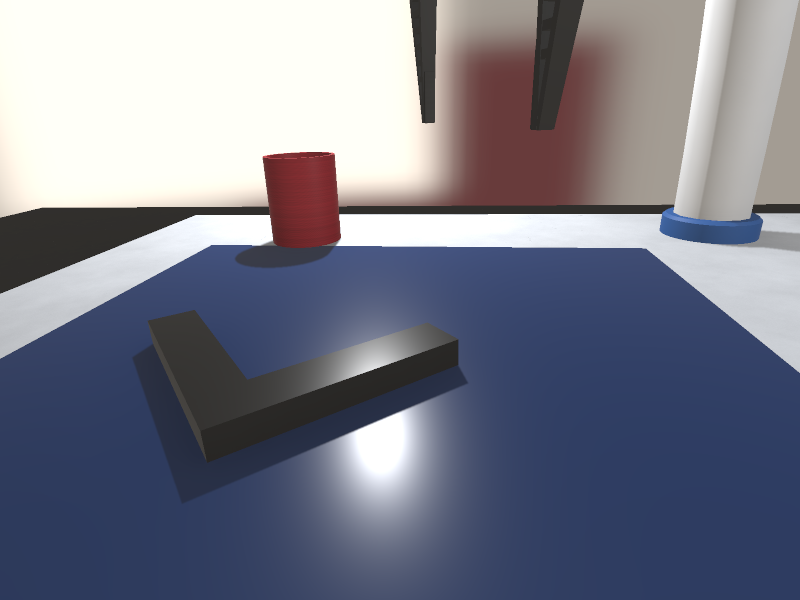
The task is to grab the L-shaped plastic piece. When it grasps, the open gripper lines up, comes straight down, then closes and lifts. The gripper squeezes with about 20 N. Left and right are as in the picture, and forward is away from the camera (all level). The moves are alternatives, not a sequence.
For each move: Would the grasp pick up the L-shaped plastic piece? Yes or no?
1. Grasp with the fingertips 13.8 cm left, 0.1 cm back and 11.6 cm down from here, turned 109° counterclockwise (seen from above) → Yes
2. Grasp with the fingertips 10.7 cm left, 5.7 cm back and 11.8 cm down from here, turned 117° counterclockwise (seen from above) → No
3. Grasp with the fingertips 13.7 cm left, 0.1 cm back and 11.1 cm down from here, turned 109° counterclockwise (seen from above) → Yes
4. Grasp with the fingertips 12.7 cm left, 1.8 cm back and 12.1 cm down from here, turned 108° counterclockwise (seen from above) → Yes
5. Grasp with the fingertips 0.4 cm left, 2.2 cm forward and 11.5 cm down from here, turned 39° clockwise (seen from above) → No
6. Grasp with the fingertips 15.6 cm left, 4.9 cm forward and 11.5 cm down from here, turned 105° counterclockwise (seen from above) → Yes
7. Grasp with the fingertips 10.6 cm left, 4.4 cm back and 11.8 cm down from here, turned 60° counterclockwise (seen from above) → No
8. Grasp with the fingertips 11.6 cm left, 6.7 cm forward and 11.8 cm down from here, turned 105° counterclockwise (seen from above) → No
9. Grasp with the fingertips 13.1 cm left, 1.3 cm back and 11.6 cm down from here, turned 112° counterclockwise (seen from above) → Yes
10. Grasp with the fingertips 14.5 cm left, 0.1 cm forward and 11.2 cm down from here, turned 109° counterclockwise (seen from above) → Yes
